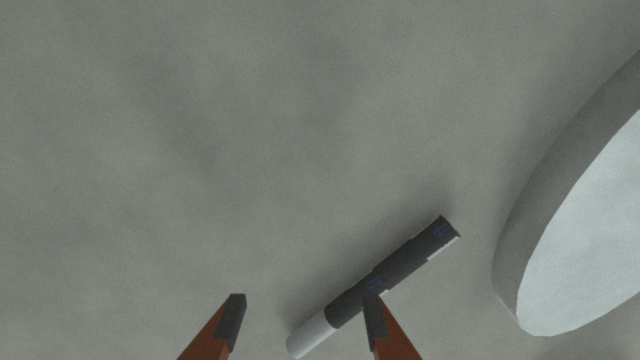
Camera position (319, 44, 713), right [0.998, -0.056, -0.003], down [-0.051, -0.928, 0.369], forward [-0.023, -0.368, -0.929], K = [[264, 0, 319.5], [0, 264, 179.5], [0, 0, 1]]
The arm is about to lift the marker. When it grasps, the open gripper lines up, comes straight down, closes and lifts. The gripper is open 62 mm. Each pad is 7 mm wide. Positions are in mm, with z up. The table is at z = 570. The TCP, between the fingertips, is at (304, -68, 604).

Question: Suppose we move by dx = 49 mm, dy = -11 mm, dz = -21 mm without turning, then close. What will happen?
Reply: It slips out of the fingers as they lift.
